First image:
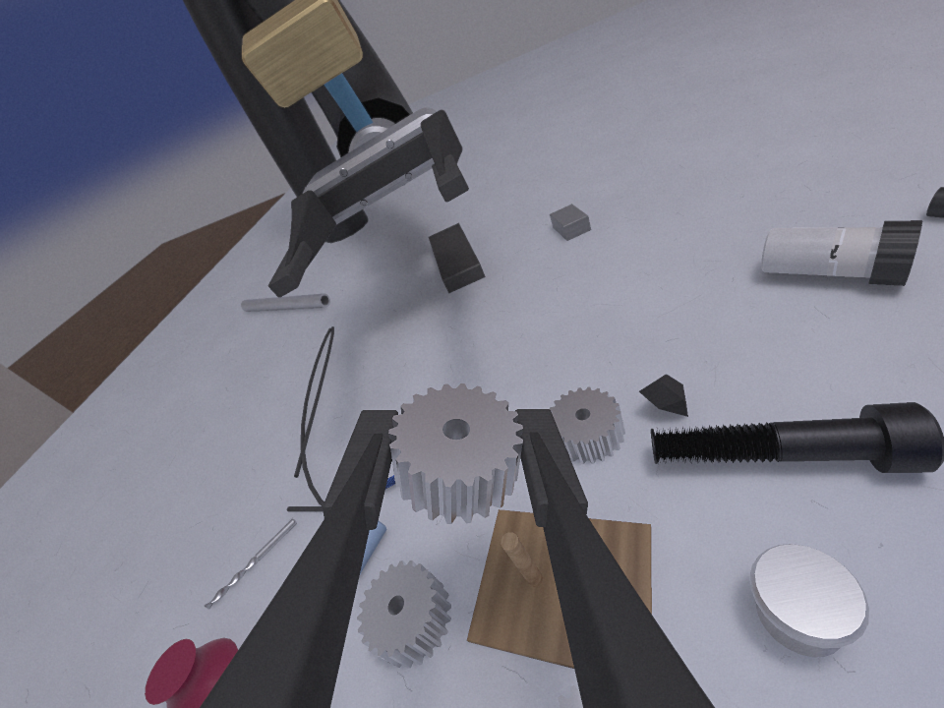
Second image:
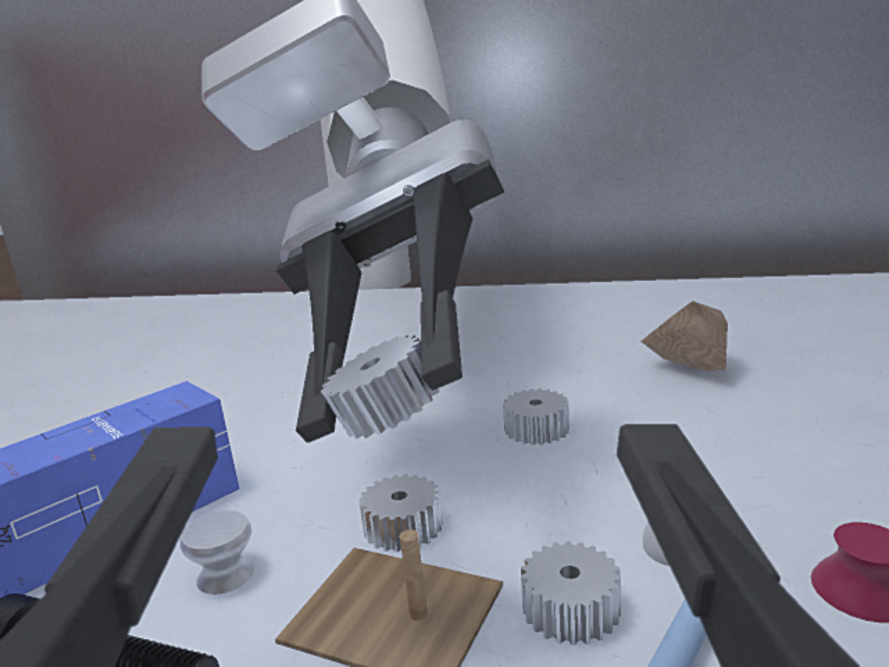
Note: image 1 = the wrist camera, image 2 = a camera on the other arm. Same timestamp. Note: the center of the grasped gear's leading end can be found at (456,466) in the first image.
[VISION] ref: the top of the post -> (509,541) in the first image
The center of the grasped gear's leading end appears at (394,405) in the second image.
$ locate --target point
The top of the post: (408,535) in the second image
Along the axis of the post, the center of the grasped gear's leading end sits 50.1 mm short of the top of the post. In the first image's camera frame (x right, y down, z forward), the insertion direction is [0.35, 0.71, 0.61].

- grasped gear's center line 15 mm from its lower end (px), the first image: (456,432)
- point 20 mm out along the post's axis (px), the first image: (491,514)
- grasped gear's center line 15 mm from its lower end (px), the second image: (371,367)
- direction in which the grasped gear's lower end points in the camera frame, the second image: [0.45, 0.84, 0.29]
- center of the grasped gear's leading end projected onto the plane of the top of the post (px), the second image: (410,533)
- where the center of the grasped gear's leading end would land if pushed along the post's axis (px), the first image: (508,543)
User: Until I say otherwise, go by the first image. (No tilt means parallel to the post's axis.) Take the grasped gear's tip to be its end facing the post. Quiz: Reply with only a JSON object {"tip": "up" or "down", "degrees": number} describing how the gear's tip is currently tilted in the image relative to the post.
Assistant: {"tip": "down", "degrees": 1.7}
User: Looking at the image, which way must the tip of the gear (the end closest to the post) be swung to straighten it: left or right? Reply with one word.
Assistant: right
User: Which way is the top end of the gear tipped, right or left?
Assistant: It's tipped right.
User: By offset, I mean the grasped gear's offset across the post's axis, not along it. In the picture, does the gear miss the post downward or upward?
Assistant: It misses downward in the picture.
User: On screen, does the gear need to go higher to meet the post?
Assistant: Yes
